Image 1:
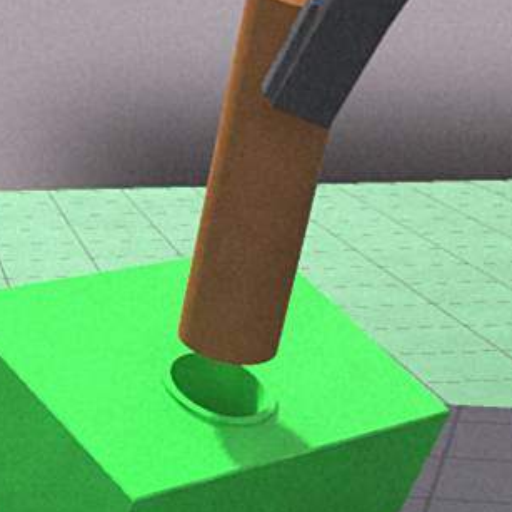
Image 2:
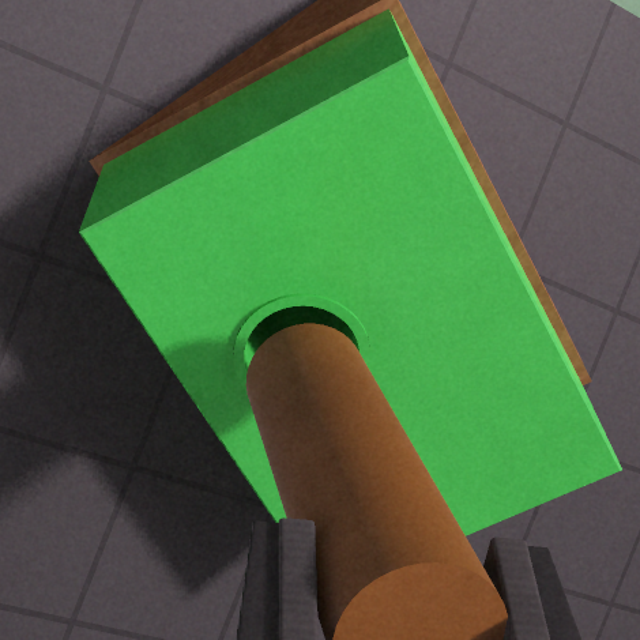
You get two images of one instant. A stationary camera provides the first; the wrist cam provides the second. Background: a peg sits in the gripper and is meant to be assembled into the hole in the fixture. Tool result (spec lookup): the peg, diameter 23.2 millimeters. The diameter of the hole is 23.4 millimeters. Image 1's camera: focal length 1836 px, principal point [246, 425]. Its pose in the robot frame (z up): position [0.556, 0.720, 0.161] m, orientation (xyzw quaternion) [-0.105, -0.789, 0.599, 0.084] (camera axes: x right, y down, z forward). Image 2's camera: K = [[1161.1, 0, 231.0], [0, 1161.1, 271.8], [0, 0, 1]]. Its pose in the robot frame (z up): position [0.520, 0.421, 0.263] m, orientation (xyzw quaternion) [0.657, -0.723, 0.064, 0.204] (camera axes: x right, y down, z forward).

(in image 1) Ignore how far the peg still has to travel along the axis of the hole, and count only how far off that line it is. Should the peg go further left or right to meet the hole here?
right
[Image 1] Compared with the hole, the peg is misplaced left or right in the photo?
Left
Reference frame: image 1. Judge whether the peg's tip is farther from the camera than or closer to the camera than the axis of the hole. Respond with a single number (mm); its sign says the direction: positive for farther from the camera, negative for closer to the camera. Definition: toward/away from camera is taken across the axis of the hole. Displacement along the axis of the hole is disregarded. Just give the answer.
0
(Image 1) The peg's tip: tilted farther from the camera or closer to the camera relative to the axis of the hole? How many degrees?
6° closer
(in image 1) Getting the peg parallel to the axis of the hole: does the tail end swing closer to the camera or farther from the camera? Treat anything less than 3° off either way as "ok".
closer
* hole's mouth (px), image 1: [218, 384]
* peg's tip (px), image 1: [227, 340]
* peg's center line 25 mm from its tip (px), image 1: [250, 239]
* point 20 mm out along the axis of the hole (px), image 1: [247, 314]
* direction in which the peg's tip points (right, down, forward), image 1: [-0.20, 0.86, 0.47]
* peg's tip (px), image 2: [305, 379]
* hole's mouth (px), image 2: [301, 357]
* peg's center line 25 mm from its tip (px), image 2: [331, 439]
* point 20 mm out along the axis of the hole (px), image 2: [304, 410]
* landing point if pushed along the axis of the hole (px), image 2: [303, 348]
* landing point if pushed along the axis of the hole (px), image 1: [210, 382]
